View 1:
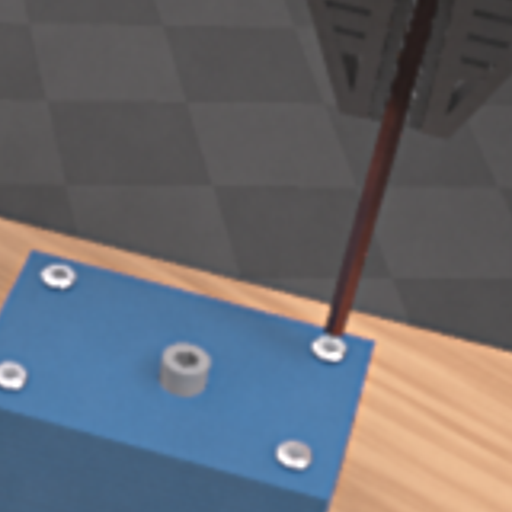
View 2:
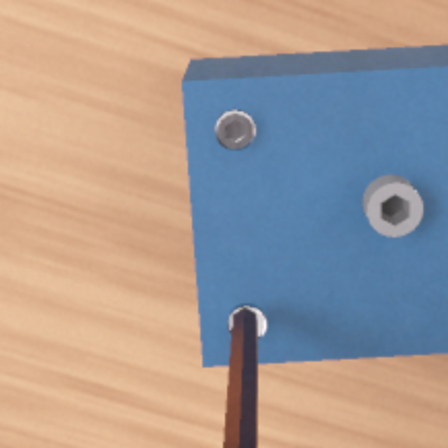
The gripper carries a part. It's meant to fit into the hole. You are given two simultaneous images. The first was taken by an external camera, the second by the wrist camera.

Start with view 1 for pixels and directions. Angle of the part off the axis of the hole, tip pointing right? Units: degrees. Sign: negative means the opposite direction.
-1.4
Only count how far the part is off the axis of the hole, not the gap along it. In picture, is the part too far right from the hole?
Yes
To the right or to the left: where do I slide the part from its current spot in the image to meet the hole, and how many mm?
To the left, 17.7 mm
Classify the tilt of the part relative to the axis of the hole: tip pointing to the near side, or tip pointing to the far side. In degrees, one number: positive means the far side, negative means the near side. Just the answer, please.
0.1
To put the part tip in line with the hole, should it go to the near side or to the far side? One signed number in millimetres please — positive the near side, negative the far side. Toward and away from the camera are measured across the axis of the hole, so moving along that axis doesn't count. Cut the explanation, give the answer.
9.5
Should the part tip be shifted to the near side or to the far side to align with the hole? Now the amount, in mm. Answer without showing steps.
near side, 9.5 mm
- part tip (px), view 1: (333, 332)
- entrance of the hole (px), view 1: (186, 359)
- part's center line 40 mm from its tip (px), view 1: (406, 76)
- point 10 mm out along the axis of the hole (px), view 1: (198, 299)
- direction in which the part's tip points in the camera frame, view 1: [-0.10, 0.74, 0.66]
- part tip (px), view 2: (245, 319)
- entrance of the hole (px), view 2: (395, 210)
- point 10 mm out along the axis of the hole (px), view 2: (411, 236)
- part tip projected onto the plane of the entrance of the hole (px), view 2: (245, 313)
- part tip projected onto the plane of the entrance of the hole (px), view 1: (330, 343)
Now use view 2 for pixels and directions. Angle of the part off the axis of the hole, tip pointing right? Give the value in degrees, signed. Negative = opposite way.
1.4
